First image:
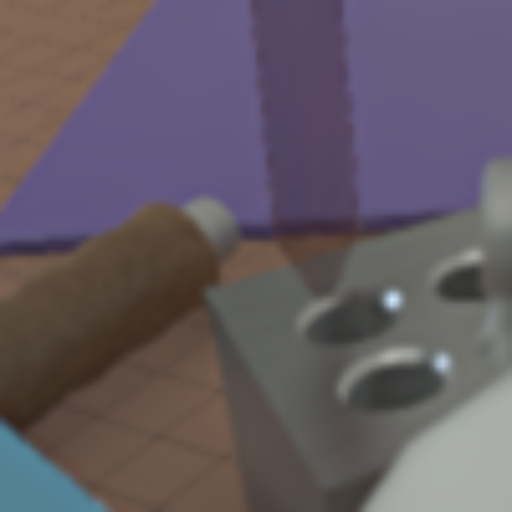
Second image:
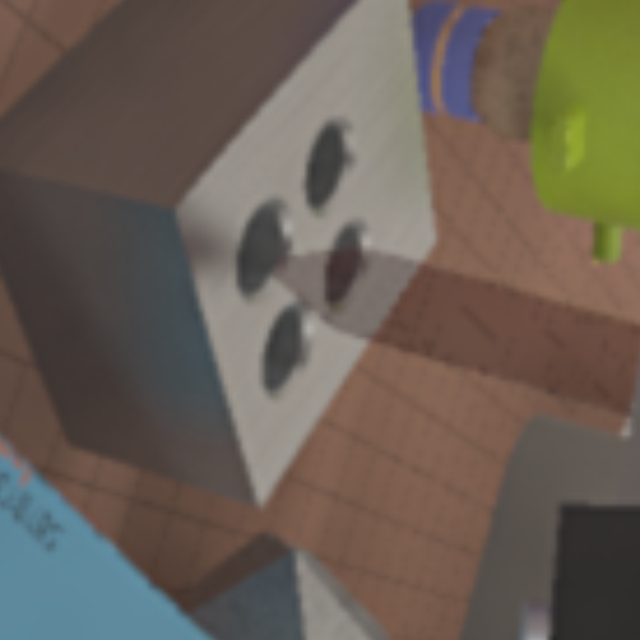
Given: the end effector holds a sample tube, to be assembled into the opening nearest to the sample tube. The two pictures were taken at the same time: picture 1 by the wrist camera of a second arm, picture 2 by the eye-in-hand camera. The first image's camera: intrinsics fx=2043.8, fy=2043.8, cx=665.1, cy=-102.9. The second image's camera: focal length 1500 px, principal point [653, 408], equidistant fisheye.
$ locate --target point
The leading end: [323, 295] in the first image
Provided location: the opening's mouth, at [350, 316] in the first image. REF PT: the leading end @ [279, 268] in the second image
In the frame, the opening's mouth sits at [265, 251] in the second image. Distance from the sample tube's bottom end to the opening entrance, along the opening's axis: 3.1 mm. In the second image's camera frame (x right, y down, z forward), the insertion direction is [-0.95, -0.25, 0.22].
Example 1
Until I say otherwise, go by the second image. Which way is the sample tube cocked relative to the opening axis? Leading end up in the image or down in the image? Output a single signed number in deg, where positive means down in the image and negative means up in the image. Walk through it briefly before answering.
Leading end at [279, 268]
30 mm back along its center line: [563, 350]
If it were straight, that would be at [558, 337]
The difference has a component of 11.1 px down in the image
At about 10.66 px/mm, that's 11.1 / 10.66 = 1.0 mm
Its rear end leans asin(1.0 / 30) = 2° that way, so its leading end points up in the image
=> -2
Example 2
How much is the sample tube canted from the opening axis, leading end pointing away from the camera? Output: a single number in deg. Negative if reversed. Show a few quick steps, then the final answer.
If it were straight, the sample tube would be seen about 62° from end-on
It's seen about 68° from end-on
Its rear end leans 68 - 62 = 6° away from the camera, so its leading end points toward the camera
=> -6
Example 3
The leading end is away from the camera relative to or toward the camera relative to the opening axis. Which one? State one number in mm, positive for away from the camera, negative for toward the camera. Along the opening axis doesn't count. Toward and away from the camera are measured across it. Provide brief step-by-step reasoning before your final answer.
The second image: leading end at [279, 268], opening at [265, 251]
The first image: leading end at [323, 295], opening at [350, 316]
Let g be the gap along the axis, d the offset away from the second image's camera, and s the offset downward in the second image
s ≈ 1.3 mm
In the second image it looks 1.8 mm out along the axis: 0.88 g + 0.47 d = 1.8
In the first image it looks -2.3 mm across the axis (right is positive): 0.83 d - 0.55 s = -2.3
Solving: g = 3.1 mm, d = -1.9 mm
=> -1.9
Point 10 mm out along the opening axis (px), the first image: [335, 230]
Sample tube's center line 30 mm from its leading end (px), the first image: [299, 32]
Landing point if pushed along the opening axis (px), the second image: [253, 261]
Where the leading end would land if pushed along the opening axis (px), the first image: [327, 321]
